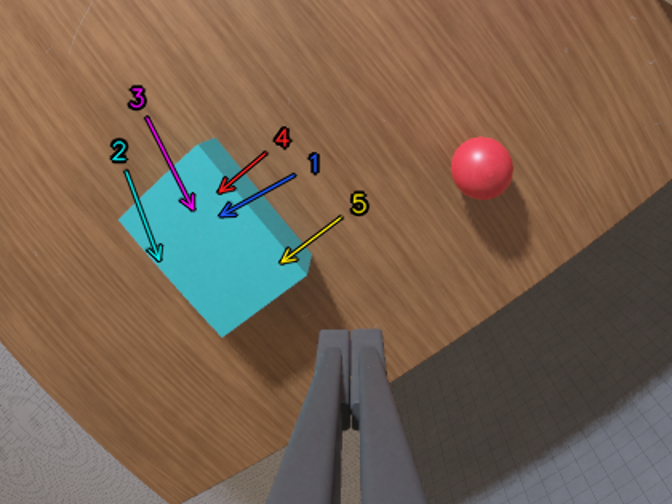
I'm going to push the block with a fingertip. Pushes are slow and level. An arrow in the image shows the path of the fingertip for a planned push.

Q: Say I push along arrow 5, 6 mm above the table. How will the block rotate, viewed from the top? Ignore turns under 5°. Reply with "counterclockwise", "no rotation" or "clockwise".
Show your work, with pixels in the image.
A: The push goes from (340, 217) to (282, 261).
In the image, it goes mostly left.
The center of mass is at (216, 237). Projected to the push's height, it's at (222, 231).
The push's line passes below the center of mass.
Pushing left, below the center of mass, turns it clockwise.
Answer: clockwise
